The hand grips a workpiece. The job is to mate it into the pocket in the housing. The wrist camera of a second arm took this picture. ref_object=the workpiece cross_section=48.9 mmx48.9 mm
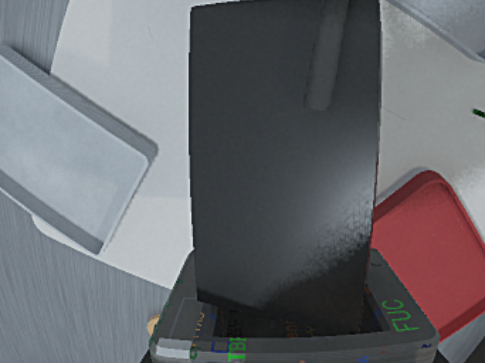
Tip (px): [294, 281]
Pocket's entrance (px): [293, 289]
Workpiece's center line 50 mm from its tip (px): [299, 136]
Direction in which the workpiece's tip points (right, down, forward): [-0.02, 0.99, 0.16]
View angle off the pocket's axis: 59 degrees
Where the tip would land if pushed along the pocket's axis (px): [294, 285]
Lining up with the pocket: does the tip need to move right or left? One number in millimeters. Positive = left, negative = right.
0.2
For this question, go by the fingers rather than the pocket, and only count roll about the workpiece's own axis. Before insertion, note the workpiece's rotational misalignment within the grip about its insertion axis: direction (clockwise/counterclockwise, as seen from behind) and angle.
Clockwise, 20°
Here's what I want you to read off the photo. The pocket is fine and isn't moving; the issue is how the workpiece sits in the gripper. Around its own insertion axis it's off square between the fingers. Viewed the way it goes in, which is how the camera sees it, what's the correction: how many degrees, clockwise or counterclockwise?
20 degrees counterclockwise
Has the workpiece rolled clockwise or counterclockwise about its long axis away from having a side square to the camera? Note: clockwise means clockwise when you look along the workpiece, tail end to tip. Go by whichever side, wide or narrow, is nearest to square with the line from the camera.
Clockwise
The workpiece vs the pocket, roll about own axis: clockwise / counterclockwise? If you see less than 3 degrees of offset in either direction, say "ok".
Clockwise
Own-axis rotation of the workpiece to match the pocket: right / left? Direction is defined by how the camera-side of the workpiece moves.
Right
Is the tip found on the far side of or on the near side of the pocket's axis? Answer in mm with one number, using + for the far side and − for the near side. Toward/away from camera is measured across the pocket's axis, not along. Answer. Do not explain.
2.9
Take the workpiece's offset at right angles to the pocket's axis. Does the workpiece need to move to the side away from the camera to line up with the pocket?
No
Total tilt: 0 degrees
